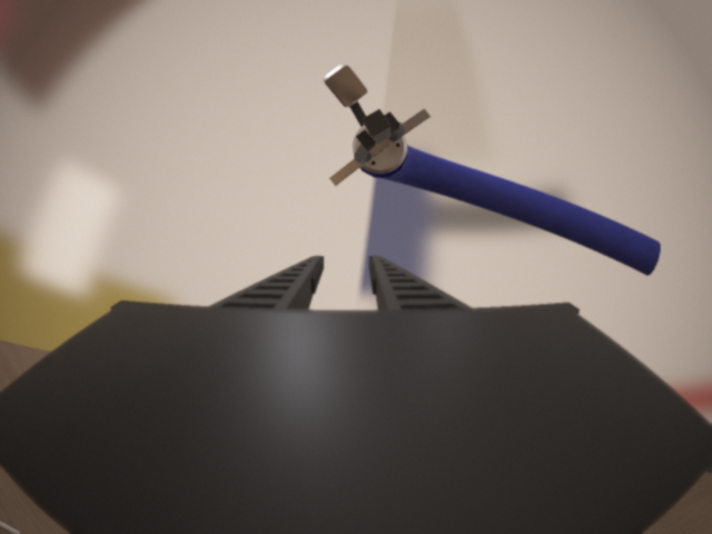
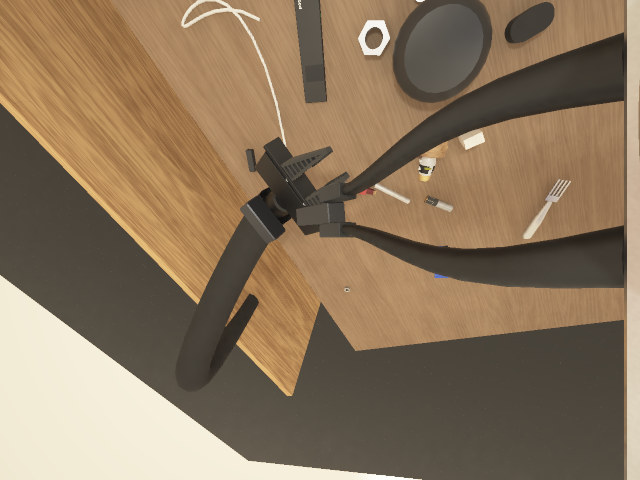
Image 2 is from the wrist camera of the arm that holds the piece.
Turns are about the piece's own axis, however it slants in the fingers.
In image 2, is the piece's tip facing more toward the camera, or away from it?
away
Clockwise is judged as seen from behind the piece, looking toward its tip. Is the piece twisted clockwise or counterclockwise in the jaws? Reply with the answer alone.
counterclockwise
